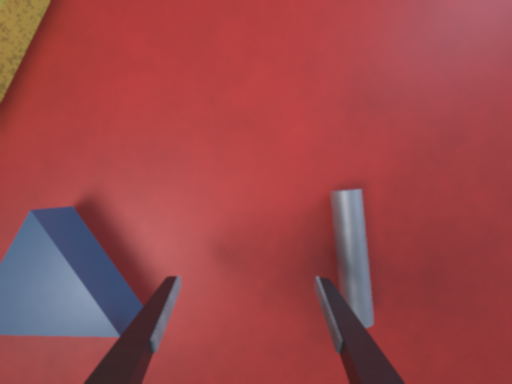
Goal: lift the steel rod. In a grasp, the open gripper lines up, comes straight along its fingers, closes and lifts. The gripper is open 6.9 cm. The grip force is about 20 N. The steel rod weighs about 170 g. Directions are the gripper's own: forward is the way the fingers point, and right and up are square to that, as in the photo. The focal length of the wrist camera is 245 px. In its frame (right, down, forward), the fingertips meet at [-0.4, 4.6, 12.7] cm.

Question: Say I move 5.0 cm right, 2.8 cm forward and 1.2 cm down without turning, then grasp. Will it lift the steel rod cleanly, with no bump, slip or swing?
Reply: Yes
